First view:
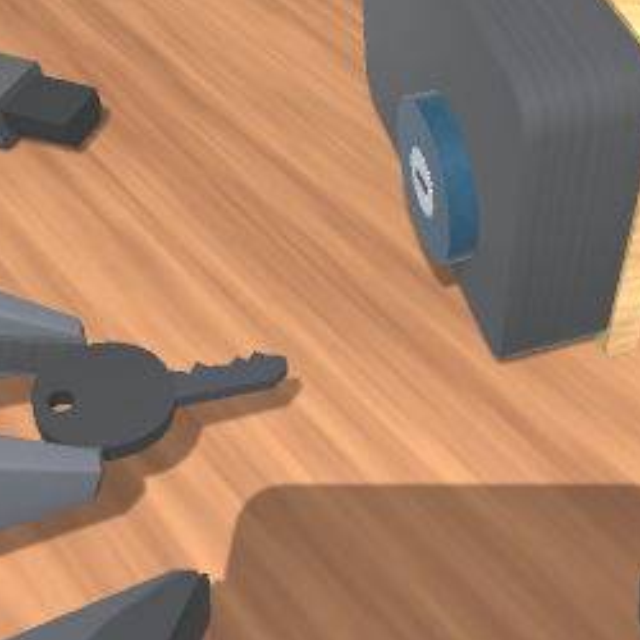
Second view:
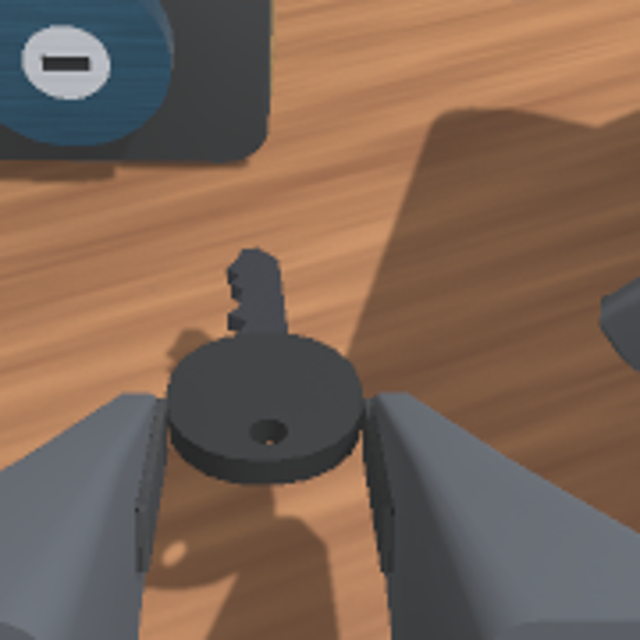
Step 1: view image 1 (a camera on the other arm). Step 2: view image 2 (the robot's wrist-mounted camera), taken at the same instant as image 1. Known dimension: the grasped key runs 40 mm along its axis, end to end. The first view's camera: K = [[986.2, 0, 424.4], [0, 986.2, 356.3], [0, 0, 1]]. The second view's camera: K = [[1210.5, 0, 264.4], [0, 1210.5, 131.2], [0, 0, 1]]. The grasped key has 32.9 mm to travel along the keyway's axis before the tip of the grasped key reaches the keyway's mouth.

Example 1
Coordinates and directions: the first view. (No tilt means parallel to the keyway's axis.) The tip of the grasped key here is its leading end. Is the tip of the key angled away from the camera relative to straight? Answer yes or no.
yes

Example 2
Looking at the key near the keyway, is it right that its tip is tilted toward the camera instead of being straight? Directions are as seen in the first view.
No

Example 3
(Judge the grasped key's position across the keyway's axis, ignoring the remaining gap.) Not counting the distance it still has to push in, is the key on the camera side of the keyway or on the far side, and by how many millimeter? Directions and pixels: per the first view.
On the camera side, 13.1 mm.

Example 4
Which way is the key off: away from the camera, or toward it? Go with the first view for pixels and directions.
toward

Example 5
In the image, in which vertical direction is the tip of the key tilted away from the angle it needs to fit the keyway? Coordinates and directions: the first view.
Down

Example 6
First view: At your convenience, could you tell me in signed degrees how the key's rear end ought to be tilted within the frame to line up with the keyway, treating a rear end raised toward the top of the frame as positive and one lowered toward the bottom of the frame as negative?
-4°
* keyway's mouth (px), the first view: [422, 182]
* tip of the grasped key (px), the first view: [286, 364]
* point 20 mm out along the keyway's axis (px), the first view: [316, 205]
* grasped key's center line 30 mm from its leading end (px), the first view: [100, 400]
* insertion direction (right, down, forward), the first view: [0.95, -0.25, 0.19]
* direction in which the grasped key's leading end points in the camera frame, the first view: [0.92, -0.18, 0.36]
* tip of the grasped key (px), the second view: [250, 255]
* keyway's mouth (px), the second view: [66, 63]
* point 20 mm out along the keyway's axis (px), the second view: [46, 145]
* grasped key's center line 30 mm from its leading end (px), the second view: [265, 407]
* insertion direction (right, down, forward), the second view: [0.00, -0.60, 0.80]
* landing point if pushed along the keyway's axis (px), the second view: [252, 107]
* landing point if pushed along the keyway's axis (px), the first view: [471, 318]

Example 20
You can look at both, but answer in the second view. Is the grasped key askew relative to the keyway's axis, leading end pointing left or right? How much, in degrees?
left, 2°

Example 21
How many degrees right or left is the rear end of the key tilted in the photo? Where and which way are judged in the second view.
2° right.
